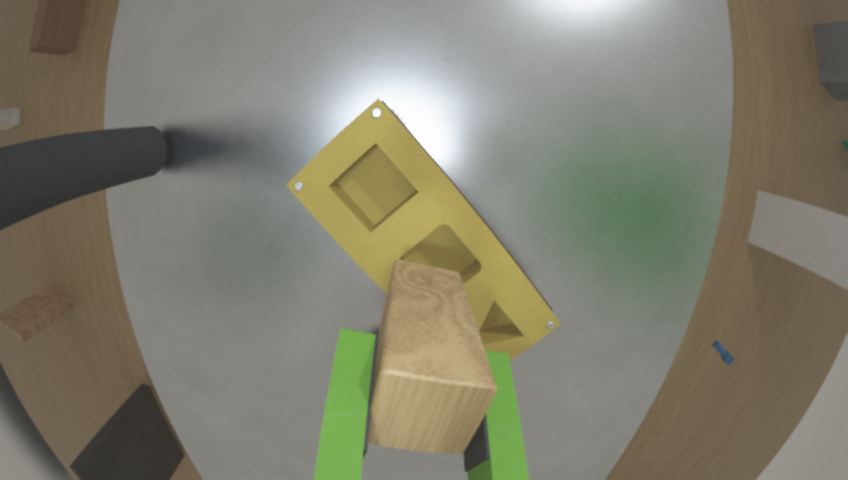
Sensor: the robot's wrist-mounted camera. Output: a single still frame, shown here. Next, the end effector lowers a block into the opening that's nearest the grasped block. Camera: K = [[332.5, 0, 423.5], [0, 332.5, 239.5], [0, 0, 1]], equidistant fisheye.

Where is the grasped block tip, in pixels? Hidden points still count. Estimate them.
x=420, y=294
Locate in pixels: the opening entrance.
x=440, y=264
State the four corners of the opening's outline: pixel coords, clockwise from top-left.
x=395, y=261, x=445, y=220, x=484, y=268, x=435, y=305
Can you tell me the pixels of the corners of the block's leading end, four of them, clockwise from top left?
x=396, y=259, x=459, y=273, x=442, y=326, x=383, y=314
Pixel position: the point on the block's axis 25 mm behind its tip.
x=421, y=324
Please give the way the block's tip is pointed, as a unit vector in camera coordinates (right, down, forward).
[-0.03, -0.30, 0.95]
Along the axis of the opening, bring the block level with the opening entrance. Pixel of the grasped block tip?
x=420, y=270
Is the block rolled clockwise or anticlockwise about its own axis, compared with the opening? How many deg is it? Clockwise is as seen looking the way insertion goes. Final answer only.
36° anticlockwise
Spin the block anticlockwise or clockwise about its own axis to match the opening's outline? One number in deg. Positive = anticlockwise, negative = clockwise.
-36
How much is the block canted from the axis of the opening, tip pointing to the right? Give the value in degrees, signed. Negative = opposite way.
-1
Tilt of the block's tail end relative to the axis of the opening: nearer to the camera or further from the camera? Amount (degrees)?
1° further
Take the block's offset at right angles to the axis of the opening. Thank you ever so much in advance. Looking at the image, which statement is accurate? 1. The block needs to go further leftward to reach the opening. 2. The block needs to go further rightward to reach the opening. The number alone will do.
2
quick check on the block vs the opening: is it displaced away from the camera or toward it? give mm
away from the camera, 2.0 mm
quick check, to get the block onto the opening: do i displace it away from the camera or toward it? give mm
toward the camera, 2.0 mm
